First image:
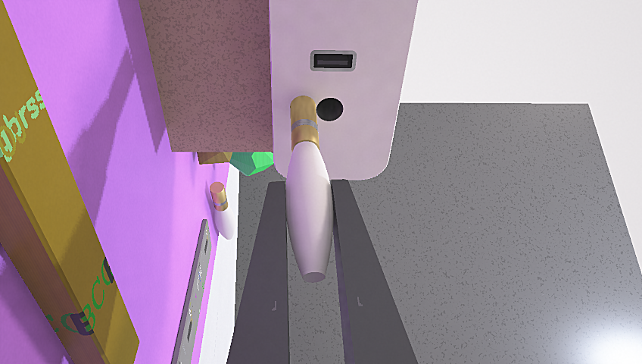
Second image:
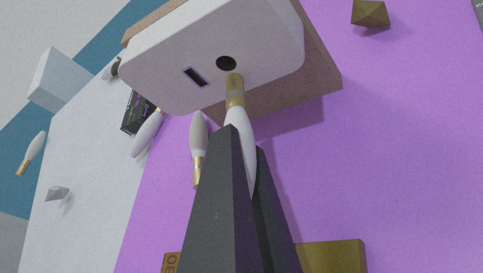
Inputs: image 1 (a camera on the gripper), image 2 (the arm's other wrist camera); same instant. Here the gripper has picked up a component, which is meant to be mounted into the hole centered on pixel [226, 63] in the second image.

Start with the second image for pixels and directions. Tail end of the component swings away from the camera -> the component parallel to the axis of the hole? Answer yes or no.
yes
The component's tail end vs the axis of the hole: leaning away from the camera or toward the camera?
toward
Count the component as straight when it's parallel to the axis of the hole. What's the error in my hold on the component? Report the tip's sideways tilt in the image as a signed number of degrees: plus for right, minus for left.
-6.9°
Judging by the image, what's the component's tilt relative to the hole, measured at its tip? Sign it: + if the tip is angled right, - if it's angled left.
-6.9°
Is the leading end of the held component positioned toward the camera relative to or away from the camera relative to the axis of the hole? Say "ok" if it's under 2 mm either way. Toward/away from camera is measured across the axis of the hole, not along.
away
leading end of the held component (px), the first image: [302, 105]
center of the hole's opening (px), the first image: [329, 109]
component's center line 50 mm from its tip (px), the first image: [310, 230]
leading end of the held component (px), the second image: [234, 79]
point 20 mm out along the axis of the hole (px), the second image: [220, 98]
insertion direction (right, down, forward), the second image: [0.07, -0.83, 0.55]
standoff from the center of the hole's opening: 0.8 mm
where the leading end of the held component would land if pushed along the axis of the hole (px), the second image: [234, 78]
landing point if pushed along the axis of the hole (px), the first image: [302, 103]
